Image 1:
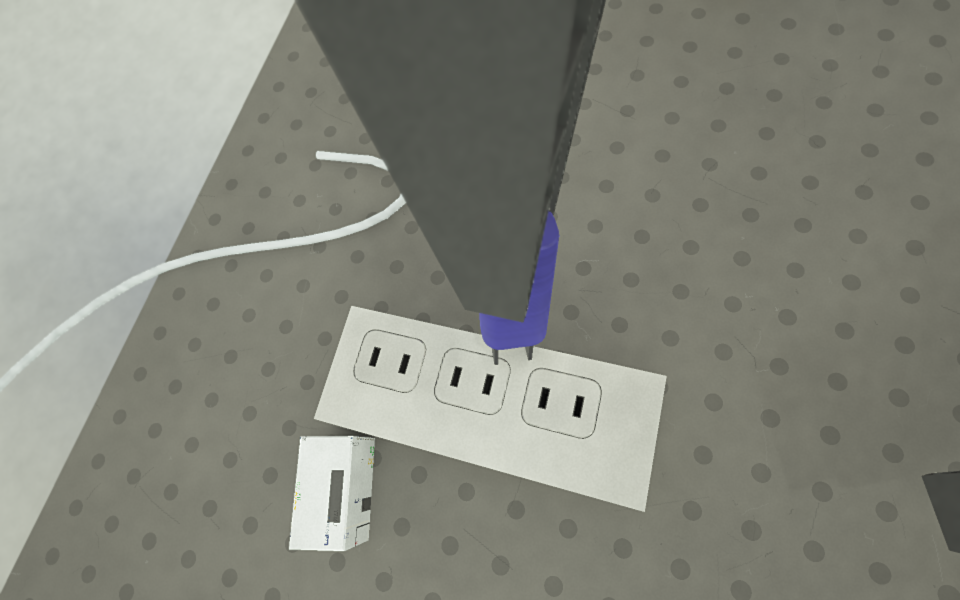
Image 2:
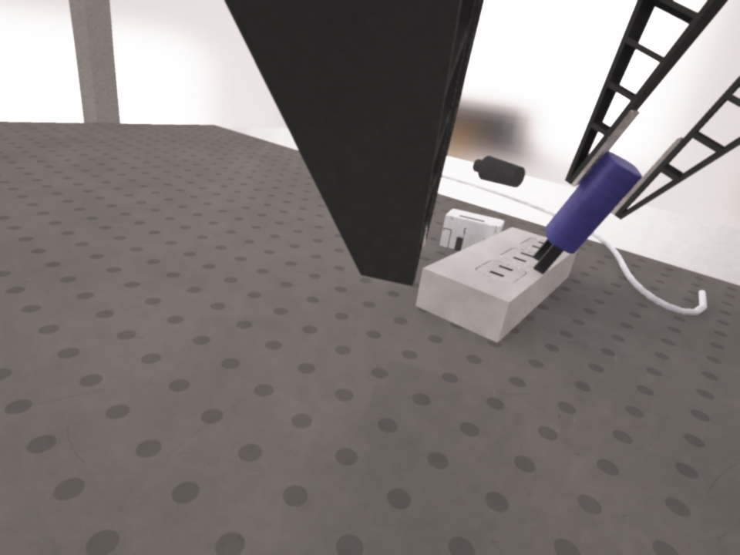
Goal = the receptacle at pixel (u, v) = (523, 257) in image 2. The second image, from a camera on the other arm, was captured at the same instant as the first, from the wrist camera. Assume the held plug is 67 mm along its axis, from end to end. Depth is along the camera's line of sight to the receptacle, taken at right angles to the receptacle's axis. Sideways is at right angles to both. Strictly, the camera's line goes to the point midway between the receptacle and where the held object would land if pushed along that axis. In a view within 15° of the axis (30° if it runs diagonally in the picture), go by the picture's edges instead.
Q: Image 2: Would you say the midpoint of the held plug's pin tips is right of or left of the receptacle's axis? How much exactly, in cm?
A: Right, 0.88 cm

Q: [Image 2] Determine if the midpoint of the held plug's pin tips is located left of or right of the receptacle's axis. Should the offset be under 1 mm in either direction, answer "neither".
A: Right

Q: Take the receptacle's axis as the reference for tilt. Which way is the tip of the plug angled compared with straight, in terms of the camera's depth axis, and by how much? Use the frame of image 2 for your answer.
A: Away from the camera, 7°

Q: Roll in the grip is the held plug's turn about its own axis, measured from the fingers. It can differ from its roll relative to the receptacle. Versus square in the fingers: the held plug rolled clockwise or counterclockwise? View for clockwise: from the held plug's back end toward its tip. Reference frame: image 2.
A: Counterclockwise

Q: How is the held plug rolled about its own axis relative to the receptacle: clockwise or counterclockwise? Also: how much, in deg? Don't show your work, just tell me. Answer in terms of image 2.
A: Counterclockwise, 25°

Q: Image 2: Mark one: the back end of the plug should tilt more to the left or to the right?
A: left

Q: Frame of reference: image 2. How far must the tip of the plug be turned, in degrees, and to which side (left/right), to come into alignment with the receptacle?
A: 21 degrees, right

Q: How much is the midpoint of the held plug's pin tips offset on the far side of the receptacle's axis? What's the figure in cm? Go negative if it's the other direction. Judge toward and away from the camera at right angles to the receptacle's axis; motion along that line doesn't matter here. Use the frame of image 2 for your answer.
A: -1.54

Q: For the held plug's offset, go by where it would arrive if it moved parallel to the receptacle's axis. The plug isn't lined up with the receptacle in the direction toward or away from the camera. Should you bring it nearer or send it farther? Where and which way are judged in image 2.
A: Farther
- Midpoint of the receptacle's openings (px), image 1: (472, 380)
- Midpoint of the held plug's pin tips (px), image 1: (511, 355)
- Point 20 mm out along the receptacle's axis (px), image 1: (462, 372)
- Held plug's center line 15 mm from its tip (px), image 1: (512, 333)
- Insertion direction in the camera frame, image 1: [0.15, 0.29, 0.94]
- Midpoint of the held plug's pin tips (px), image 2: (537, 265)
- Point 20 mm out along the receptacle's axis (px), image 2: (532, 225)
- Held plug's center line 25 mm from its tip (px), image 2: (566, 231)
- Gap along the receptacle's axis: 0.22 cm
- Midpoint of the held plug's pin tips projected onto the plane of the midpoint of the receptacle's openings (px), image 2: (536, 269)
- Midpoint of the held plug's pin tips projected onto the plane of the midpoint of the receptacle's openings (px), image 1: (512, 356)
